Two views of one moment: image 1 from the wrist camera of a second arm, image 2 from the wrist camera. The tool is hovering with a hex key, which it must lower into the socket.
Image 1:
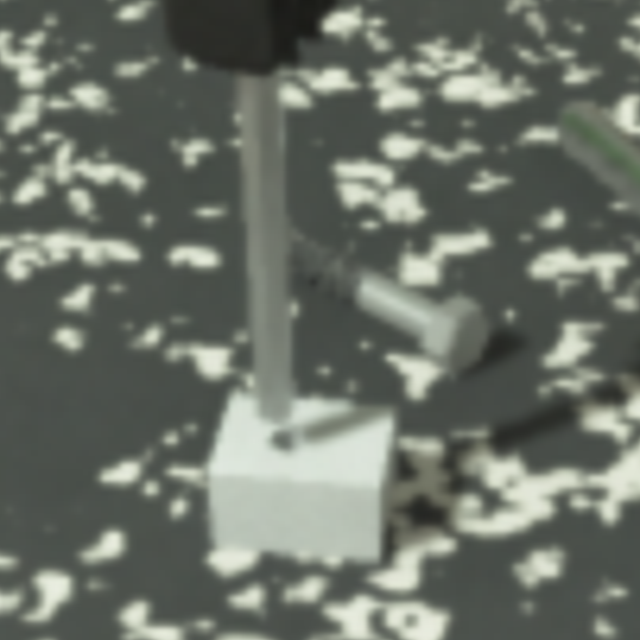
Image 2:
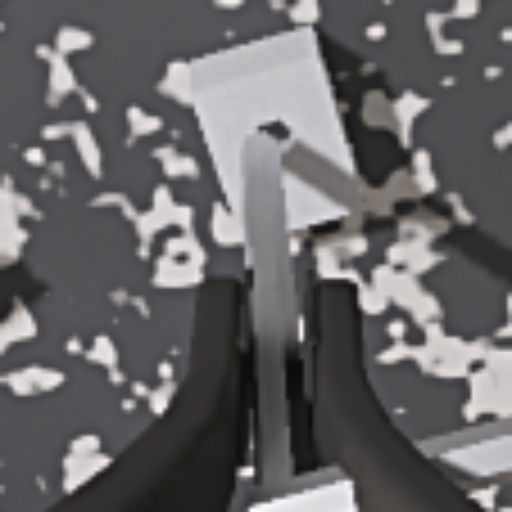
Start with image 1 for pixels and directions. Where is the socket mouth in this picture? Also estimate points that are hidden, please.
(290, 439)

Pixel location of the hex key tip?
(275, 414)

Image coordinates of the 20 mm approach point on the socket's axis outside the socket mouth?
(283, 301)

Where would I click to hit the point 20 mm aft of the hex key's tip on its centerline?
(268, 271)

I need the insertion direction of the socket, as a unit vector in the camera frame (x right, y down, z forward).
[0.03, 0.67, 0.74]

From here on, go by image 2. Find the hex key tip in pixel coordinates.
(259, 148)

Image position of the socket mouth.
(274, 140)

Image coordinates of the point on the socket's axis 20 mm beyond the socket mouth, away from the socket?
(279, 206)

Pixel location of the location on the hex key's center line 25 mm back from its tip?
(266, 237)

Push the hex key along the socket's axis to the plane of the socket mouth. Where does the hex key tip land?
(258, 133)

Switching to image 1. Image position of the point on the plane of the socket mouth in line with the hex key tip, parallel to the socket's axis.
(277, 446)

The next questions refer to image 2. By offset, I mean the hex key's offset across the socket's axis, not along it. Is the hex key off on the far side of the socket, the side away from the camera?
No

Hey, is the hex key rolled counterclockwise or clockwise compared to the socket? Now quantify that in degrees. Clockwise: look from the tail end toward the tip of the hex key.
Unclear from this view: somewhere between 12.0 deg clockwise and 17.0 deg counterclockwise. A closer look or another angle would help.

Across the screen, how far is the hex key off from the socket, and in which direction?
2 mm to the left

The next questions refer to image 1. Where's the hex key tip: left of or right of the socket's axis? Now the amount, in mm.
2 mm left
